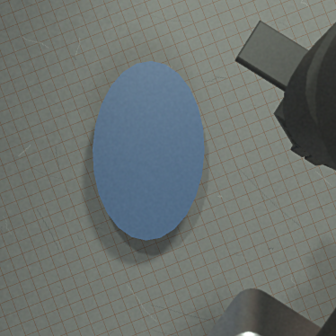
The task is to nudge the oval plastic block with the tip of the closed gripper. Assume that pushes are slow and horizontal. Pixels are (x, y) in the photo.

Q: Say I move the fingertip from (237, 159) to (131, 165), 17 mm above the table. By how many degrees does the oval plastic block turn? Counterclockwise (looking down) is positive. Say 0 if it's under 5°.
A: -36
